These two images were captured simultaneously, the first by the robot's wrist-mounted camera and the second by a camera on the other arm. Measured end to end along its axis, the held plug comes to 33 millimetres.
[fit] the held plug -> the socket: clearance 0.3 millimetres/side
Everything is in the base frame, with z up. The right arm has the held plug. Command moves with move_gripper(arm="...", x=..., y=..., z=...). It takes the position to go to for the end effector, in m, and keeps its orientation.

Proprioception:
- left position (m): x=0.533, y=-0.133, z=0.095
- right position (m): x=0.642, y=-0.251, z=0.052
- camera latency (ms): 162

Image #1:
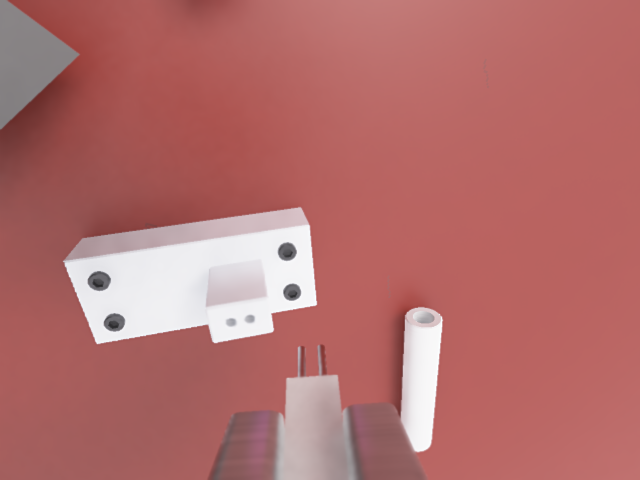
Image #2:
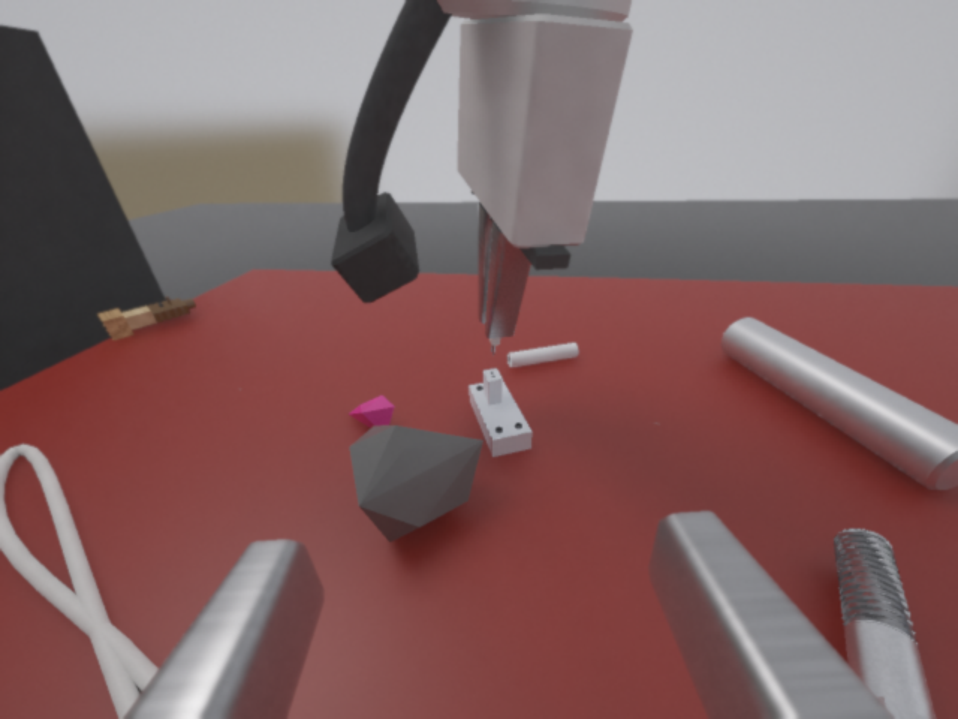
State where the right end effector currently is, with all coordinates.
x=0.642, y=-0.251, z=0.052

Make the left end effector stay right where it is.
move_gripper(arm="left", x=0.533, y=-0.133, z=0.095)

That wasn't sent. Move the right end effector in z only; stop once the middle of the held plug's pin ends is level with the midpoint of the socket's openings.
move_gripper(arm="right", x=0.642, y=-0.251, z=0.045)
